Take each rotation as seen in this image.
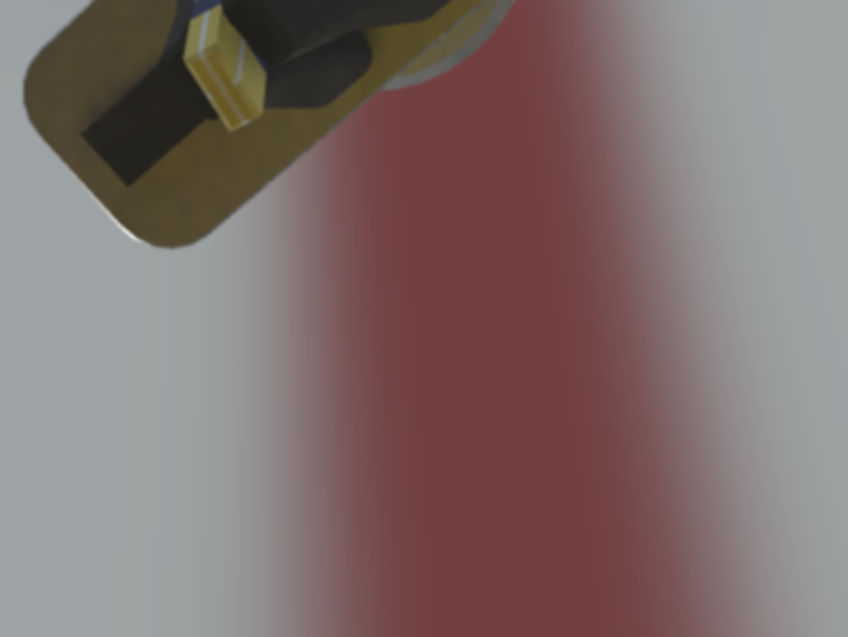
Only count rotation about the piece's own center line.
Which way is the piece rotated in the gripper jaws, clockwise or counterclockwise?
clockwise
